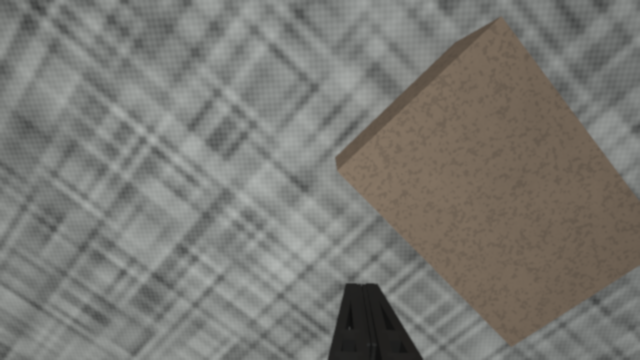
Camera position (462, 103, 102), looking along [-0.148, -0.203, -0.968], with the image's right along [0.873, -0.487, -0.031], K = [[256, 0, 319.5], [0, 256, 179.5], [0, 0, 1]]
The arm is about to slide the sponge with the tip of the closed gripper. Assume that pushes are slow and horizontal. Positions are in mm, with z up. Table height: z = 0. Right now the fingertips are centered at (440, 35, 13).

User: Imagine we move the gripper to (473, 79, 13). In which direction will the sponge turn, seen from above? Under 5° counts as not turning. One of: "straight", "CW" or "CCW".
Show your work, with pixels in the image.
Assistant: The push goes from (360, 293) to (389, 161).
In the image, it goes mostly up.
The center of mass is at (483, 195).
The push's line passes left of the center of mass.
Pushing up, left of the center of mass, turns it clockwise.
Answer: CW

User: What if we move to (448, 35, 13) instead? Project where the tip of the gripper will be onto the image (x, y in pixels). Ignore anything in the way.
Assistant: (379, 285)

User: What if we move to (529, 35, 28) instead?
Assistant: (637, 208)

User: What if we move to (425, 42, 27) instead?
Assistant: (319, 322)
